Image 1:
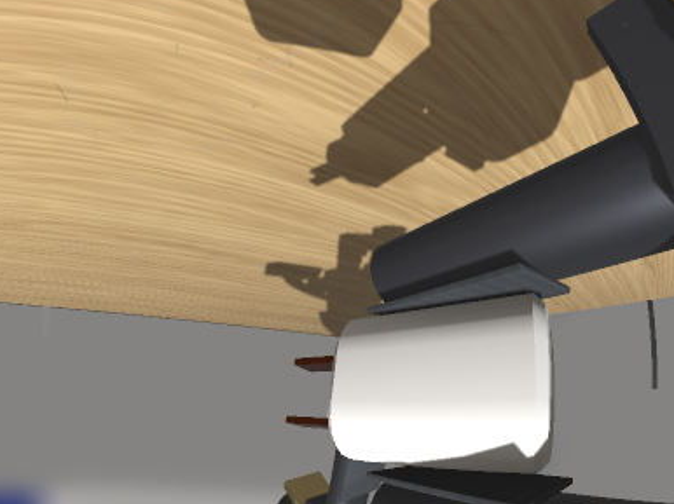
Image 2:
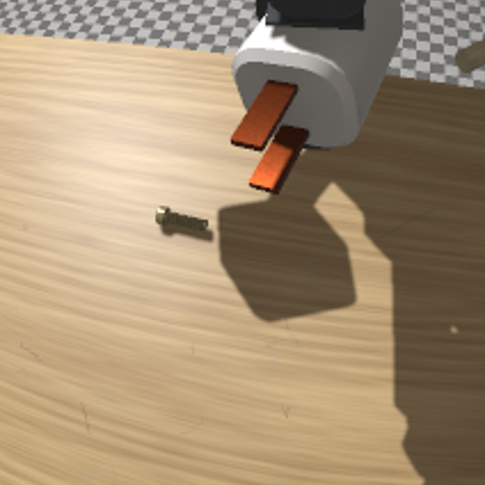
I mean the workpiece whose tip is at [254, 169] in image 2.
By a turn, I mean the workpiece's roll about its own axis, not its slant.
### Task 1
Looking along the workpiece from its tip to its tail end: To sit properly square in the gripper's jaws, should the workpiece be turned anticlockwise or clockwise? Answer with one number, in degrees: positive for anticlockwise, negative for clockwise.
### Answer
-12
